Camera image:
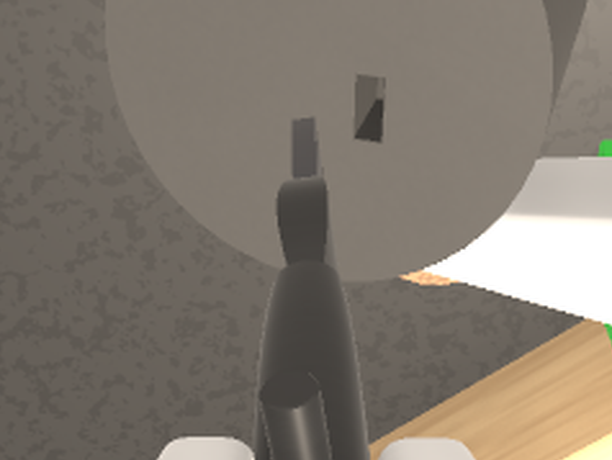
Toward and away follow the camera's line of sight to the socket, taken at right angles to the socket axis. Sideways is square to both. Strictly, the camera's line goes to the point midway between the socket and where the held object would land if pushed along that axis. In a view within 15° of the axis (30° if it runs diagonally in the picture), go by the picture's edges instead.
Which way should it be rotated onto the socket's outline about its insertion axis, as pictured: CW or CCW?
CW
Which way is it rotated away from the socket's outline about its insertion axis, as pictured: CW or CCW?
CCW
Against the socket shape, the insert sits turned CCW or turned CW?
CCW
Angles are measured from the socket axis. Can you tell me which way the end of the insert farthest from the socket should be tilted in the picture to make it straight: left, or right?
Left
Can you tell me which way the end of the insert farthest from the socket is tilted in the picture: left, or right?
Right
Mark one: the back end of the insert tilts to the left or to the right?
right
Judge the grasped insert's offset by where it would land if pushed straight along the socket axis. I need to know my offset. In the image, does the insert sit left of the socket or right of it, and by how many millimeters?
Left of it, 3 mm
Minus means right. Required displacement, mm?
-3 mm
